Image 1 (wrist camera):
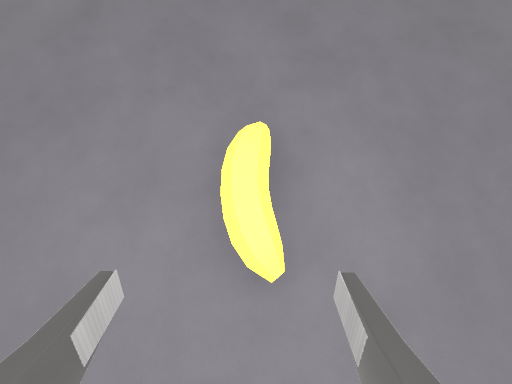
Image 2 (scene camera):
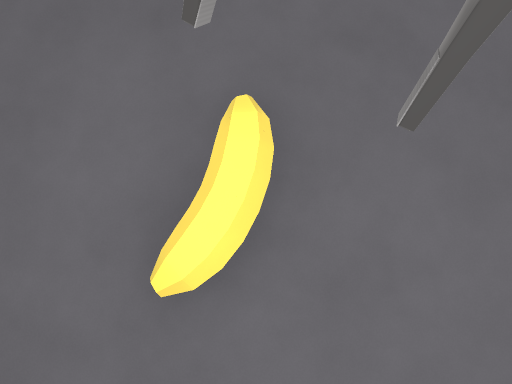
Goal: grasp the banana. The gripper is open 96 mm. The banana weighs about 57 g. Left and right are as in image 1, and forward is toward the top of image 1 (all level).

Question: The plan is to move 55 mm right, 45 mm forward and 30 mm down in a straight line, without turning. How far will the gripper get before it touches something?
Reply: About 68 mm
